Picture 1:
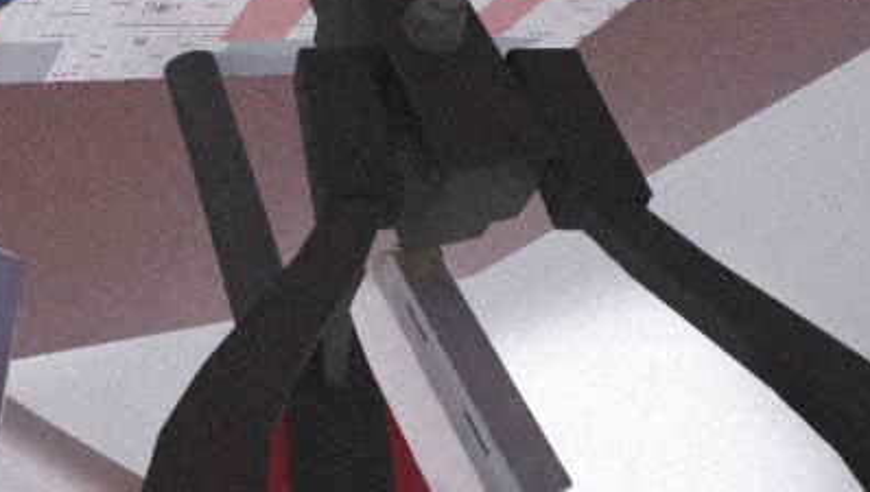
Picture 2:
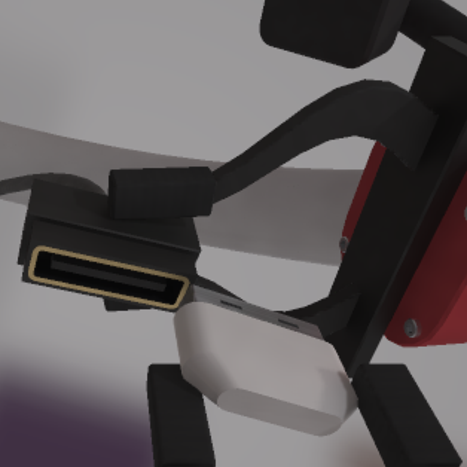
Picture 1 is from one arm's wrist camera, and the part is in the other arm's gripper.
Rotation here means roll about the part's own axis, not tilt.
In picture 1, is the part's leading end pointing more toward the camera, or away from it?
toward
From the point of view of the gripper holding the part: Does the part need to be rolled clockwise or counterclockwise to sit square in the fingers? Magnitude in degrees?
counterclockwise, 21.4°
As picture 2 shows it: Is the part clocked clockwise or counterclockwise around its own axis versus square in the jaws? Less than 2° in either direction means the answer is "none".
clockwise
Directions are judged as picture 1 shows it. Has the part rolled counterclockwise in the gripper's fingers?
yes
